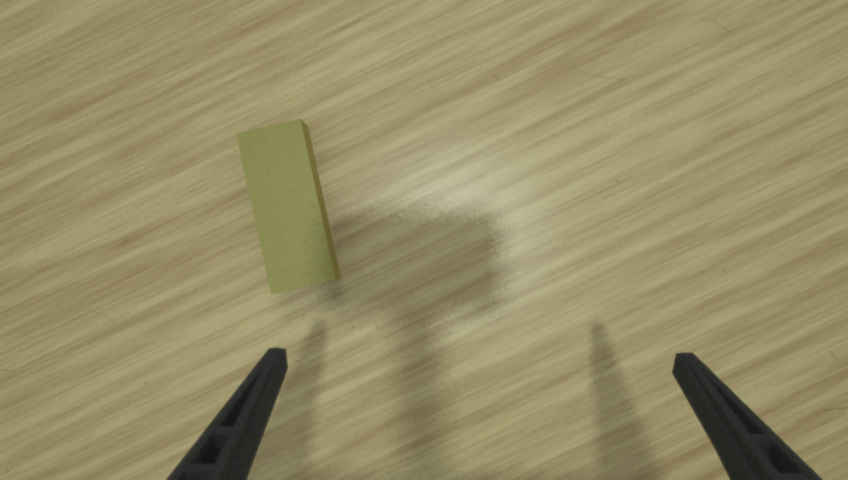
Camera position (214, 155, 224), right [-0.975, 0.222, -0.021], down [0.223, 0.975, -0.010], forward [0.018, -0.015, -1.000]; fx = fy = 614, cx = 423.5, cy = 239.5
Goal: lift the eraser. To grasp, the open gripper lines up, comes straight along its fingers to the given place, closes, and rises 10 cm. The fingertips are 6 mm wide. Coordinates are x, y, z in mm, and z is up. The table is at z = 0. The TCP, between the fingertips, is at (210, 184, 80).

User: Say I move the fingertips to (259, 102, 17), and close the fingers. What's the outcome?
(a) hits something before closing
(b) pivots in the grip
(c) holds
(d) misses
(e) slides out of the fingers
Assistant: d

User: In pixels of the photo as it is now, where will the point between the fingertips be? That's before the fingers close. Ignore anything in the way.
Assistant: (273, 123)

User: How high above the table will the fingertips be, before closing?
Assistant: 17 mm

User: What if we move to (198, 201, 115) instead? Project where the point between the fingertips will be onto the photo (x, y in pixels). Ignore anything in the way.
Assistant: (583, 477)

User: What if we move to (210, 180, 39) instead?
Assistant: (467, 323)
